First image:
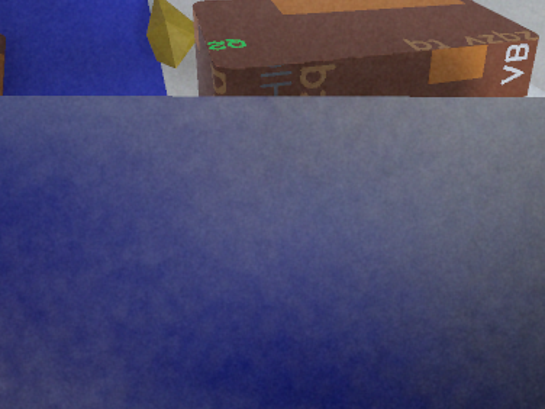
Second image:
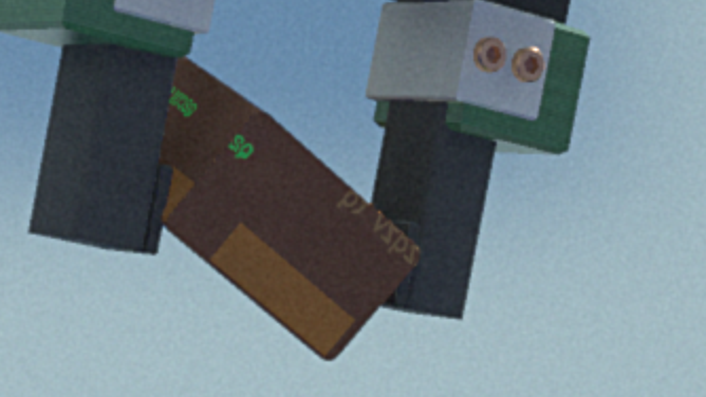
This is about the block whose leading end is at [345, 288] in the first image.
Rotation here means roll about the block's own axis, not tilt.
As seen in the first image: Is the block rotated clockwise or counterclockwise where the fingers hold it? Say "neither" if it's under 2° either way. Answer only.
counterclockwise
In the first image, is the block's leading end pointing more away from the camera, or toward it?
away
